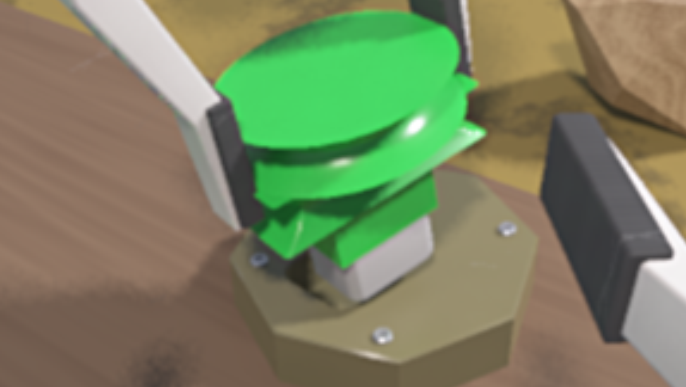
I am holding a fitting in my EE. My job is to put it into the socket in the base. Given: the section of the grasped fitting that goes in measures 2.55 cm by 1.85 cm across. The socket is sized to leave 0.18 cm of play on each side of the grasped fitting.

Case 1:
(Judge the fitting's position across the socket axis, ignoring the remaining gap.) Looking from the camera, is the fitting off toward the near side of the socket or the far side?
Near side
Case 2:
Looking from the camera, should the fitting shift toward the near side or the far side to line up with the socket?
Far side
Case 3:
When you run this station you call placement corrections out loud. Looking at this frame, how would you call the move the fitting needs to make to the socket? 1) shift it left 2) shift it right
1
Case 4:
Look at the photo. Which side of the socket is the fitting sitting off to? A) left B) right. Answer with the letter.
B
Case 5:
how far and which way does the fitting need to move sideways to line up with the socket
6.0 mm left
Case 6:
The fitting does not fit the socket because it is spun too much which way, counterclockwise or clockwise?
clockwise
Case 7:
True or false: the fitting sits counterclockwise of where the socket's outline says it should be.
False.
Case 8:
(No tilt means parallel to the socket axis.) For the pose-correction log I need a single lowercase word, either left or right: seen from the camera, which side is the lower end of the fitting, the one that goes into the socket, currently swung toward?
right
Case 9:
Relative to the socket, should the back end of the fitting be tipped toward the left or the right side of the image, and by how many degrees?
Toward the right side, 8.6 degrees
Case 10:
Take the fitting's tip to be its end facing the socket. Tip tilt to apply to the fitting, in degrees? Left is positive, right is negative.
+8.6°
